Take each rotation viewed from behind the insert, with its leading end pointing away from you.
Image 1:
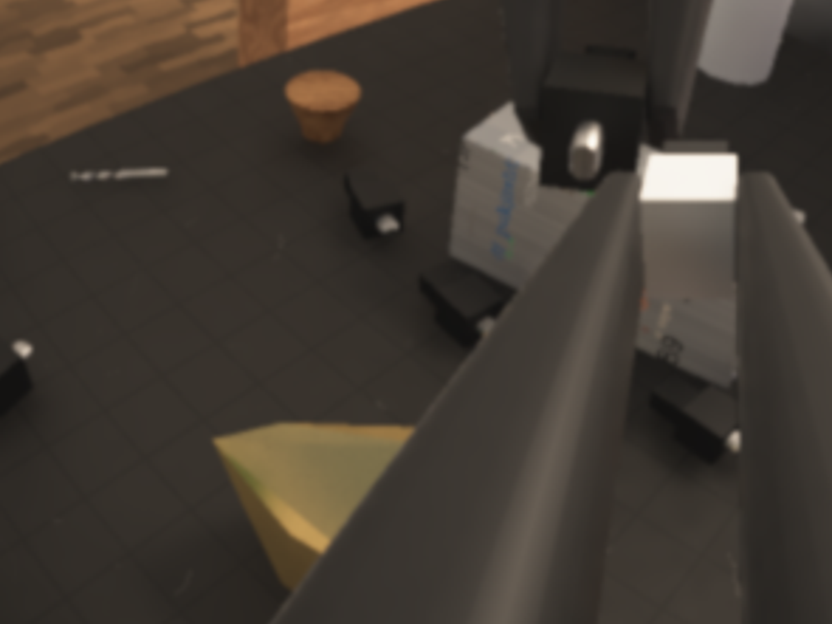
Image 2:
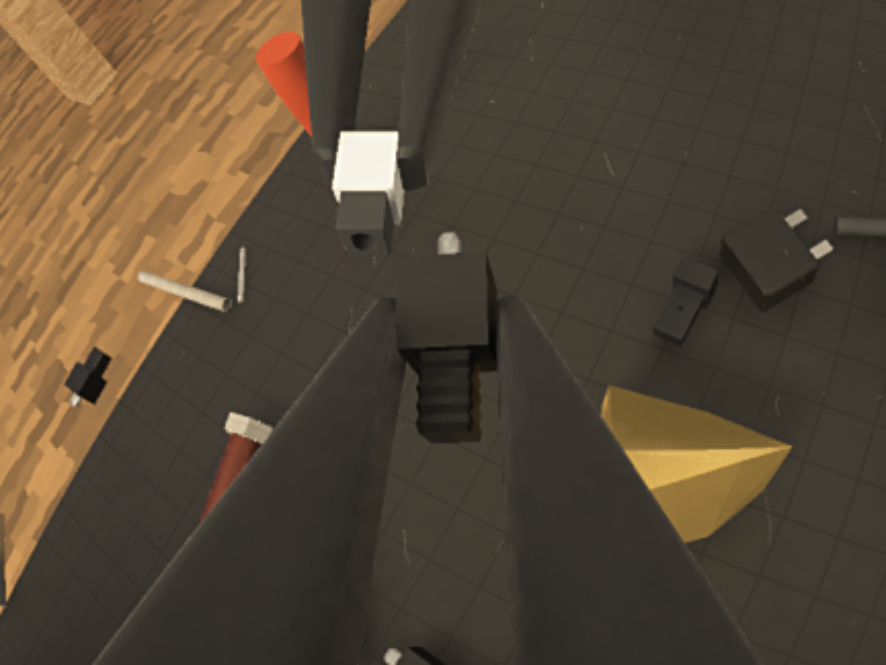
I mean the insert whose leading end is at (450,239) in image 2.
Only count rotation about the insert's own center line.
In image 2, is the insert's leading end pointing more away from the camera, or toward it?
Away
